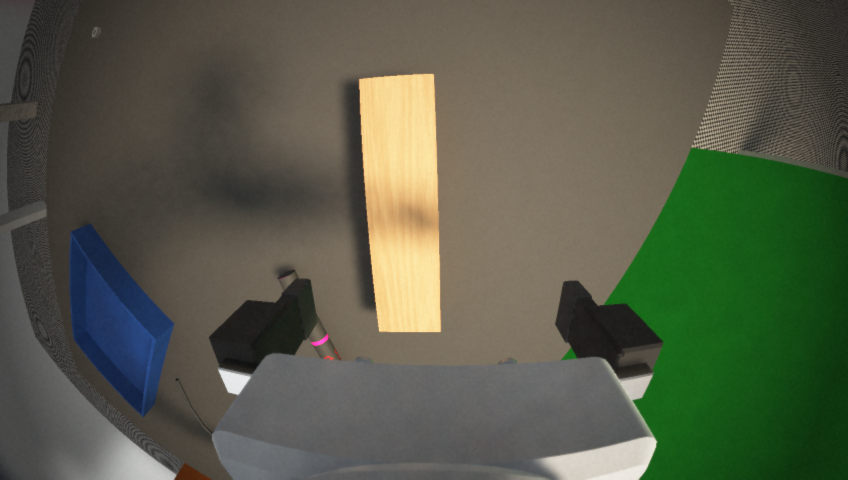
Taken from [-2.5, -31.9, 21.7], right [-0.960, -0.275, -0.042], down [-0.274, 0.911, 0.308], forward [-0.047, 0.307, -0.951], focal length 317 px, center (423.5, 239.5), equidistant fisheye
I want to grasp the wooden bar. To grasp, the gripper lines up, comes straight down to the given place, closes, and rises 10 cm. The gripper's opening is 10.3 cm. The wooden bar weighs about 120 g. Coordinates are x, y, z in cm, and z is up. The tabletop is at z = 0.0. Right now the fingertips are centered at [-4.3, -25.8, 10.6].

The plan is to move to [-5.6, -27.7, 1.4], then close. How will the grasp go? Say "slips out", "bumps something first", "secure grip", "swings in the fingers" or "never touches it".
bumps something first

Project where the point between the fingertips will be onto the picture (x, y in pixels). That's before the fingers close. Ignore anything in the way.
[465, 216]

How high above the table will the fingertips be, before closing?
1.4 cm

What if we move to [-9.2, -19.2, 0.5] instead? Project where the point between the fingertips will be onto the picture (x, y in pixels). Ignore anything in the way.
[472, 327]

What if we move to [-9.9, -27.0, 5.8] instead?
[538, 270]
